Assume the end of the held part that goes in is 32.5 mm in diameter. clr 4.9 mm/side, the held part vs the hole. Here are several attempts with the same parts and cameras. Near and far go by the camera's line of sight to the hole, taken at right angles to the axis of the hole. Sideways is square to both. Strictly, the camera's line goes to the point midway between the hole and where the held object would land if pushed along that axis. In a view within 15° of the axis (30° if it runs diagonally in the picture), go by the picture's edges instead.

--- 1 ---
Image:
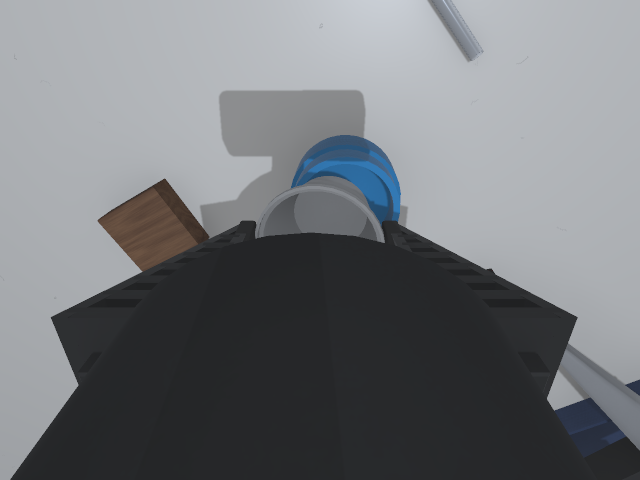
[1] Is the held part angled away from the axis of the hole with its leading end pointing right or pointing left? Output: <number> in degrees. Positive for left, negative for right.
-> -6.3
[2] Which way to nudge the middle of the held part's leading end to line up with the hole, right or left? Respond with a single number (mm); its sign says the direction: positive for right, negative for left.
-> 6.3
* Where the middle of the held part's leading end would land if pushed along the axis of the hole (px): [331, 204]
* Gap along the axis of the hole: 9.4 mm

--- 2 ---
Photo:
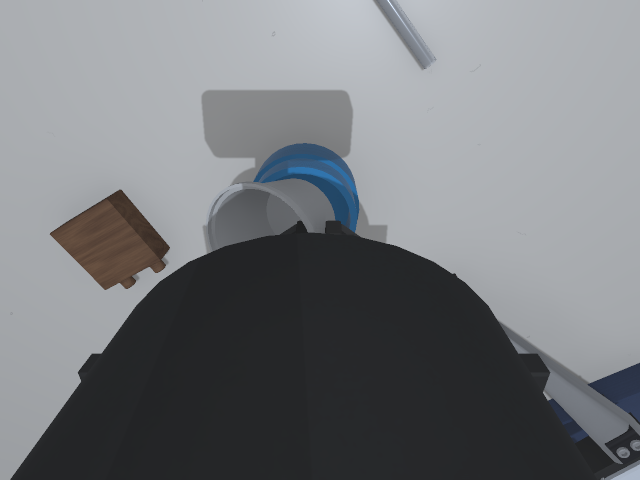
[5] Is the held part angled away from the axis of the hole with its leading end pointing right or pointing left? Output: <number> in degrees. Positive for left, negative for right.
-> -24.6
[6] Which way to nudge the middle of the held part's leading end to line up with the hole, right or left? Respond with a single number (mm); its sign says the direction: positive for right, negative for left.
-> 1.3
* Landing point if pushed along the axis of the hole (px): [300, 209]
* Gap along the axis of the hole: 7.4 mm

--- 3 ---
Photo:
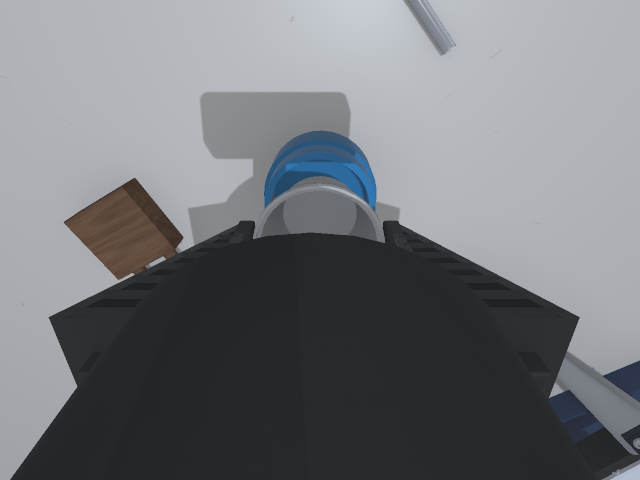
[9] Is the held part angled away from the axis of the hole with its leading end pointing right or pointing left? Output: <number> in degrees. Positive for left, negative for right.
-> 0.0
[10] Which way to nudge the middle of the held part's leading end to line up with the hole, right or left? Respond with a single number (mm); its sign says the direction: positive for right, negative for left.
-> 0.0
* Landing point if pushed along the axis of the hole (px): [320, 207]
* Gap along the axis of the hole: 6.7 mm

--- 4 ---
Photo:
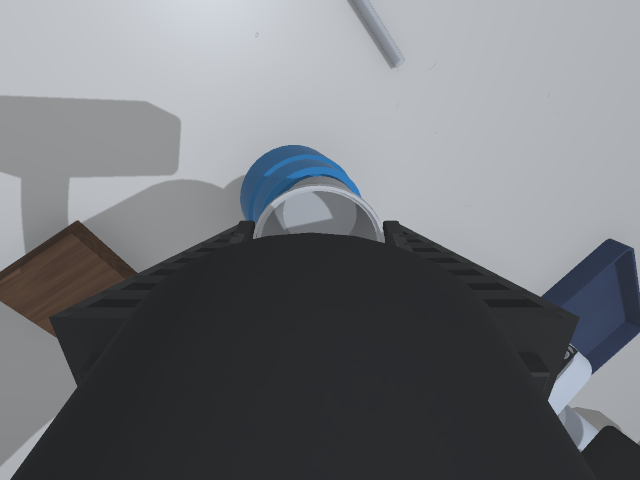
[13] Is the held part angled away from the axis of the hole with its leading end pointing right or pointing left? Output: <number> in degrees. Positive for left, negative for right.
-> -17.2
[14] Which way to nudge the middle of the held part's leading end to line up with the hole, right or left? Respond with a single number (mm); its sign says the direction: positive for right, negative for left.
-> -4.0
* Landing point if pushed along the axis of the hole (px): [314, 208]
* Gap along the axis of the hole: 6.2 mm

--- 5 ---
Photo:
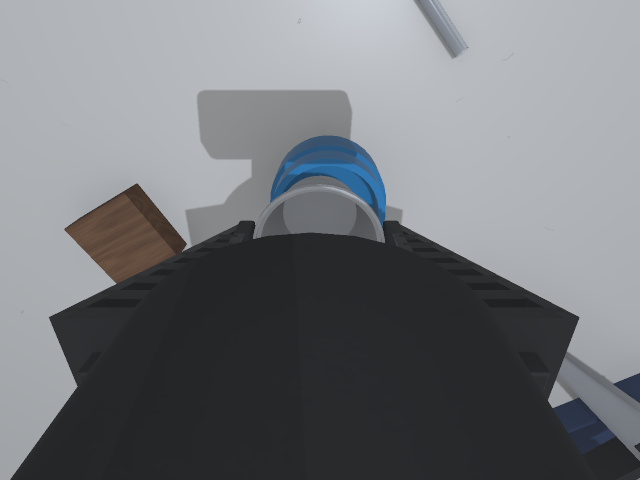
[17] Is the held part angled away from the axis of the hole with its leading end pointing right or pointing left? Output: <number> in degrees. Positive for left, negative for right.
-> 0.0
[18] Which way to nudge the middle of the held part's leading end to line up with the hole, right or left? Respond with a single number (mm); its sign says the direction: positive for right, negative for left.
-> 3.5
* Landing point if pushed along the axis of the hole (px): [319, 212]
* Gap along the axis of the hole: 1.0 mm

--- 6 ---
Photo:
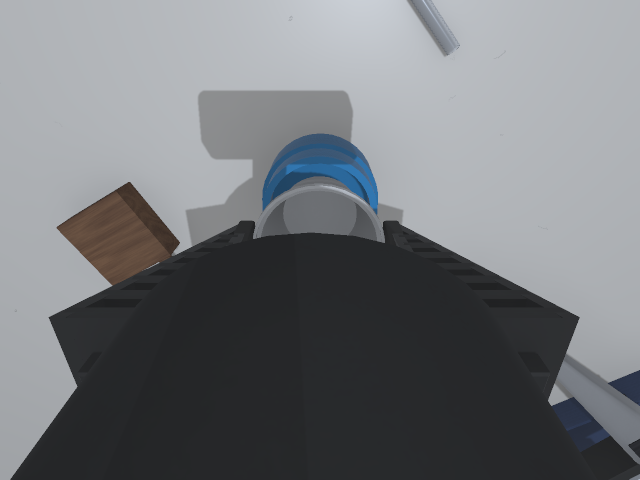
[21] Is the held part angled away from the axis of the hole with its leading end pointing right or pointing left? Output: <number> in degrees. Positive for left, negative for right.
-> 0.0
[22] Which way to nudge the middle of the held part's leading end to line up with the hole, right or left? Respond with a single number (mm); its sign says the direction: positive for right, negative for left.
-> -0.1
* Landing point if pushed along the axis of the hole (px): [320, 212]
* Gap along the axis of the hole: 0.9 mm

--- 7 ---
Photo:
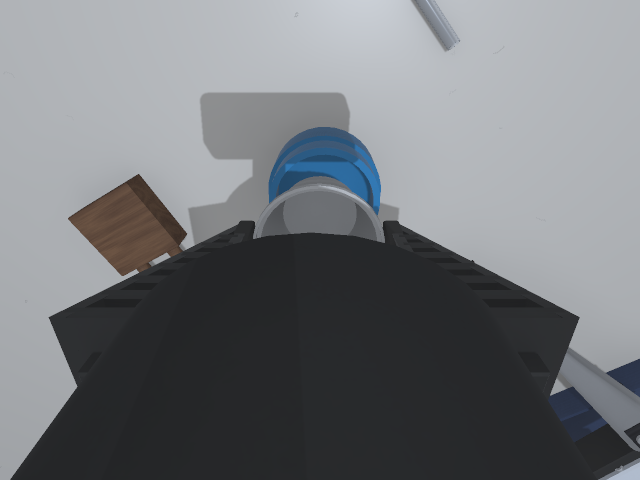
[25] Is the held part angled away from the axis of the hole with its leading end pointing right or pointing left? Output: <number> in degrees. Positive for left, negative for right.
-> 0.0
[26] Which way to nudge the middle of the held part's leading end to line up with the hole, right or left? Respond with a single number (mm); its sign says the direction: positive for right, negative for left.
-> 1.9
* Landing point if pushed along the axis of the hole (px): [320, 206]
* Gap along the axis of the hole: 7.7 mm

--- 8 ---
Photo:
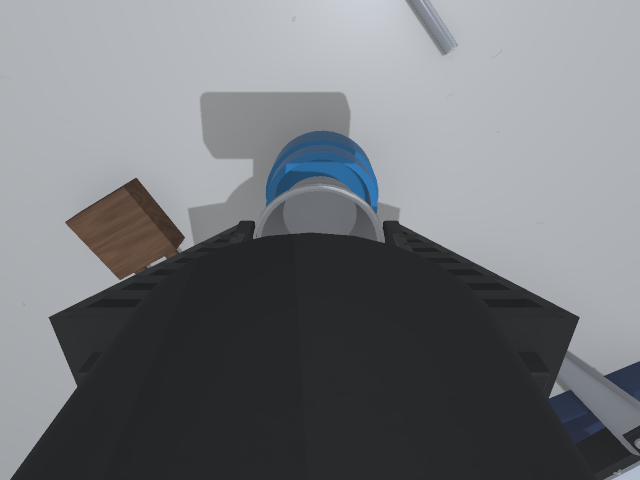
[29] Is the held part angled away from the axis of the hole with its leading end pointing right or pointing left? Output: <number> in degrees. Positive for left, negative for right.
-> 0.0
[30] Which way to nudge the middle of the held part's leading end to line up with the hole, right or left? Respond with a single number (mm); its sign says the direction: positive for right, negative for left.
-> 0.8
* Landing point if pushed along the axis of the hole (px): [320, 207]
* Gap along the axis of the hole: 6.6 mm
